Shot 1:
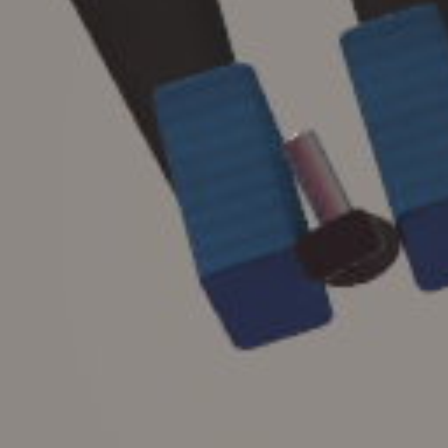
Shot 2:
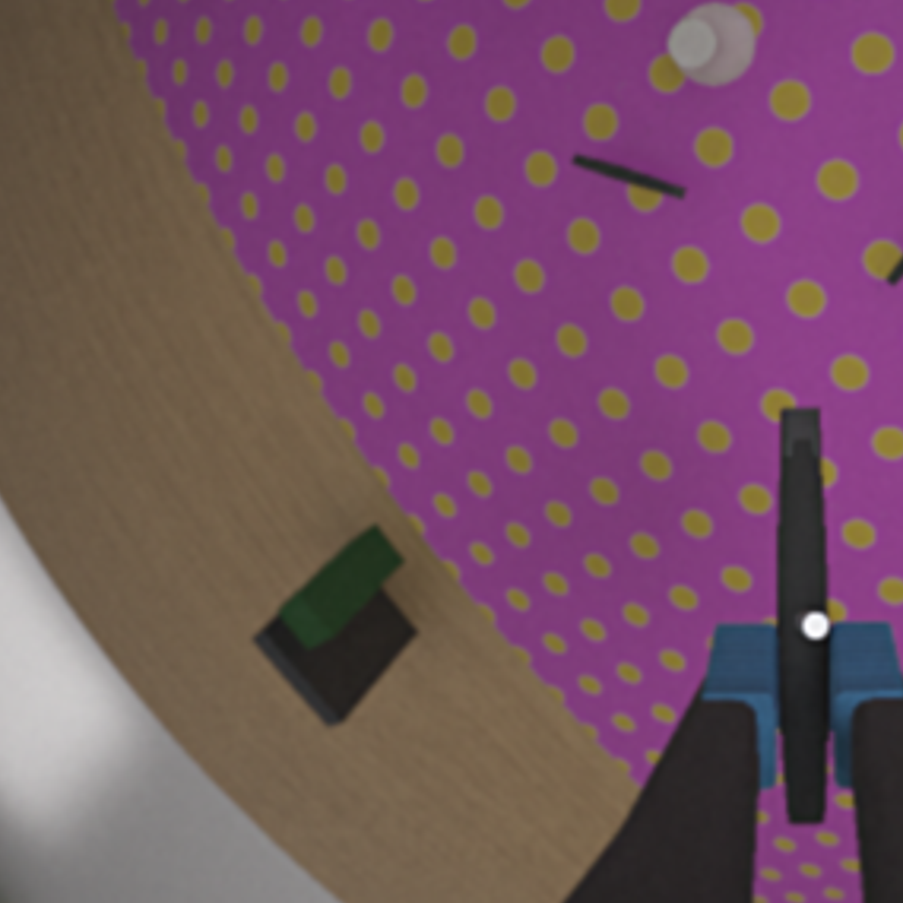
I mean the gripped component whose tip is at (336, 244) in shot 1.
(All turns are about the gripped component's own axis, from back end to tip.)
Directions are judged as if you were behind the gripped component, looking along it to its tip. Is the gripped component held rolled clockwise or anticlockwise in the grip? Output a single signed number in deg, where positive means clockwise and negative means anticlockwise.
9.5
